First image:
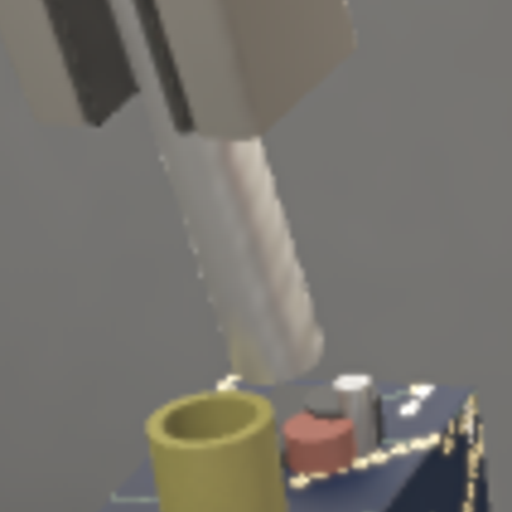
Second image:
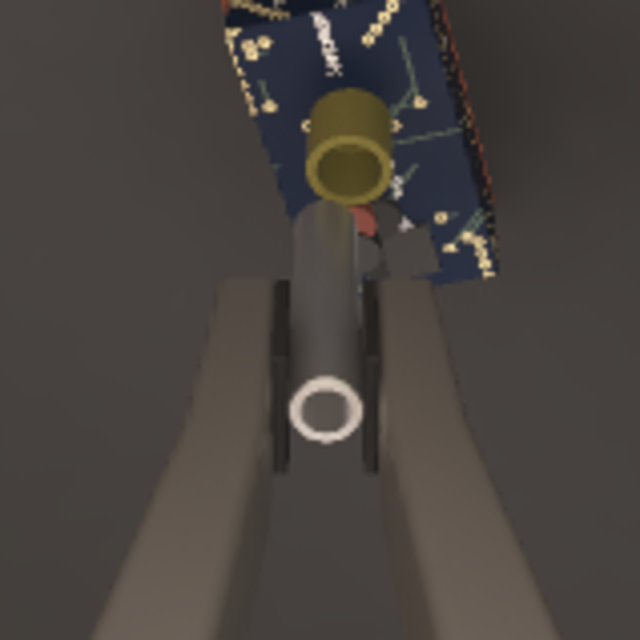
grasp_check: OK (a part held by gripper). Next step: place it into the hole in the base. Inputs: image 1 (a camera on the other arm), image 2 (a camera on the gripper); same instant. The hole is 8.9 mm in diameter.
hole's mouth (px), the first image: (209, 418)
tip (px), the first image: (279, 357)
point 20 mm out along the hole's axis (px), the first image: (176, 212)
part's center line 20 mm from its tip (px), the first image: (217, 169)
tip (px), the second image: (326, 228)
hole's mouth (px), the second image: (349, 171)
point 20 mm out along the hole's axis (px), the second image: (347, 263)
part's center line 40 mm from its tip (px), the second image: (326, 384)
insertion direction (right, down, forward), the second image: [0.03, -0.56, 0.83]
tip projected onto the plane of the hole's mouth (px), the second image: (326, 213)
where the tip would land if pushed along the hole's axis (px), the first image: (284, 391)
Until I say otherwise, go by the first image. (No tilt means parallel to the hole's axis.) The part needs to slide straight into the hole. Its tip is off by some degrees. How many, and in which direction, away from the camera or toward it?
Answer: 7 degrees, away from the camera.
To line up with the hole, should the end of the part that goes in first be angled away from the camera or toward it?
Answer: toward
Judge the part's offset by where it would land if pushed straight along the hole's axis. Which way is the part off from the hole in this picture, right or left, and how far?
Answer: Right, 7.1 mm
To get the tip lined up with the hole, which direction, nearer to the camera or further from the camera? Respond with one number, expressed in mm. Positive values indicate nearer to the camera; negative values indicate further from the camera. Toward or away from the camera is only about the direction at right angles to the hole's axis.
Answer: 3.3
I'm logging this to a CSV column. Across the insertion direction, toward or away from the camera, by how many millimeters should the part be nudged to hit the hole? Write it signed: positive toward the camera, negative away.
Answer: 3.3
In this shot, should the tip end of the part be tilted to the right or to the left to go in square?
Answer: It should be tilted to the left.
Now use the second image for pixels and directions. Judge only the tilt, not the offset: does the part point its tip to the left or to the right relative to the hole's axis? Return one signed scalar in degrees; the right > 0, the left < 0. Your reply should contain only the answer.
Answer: -1
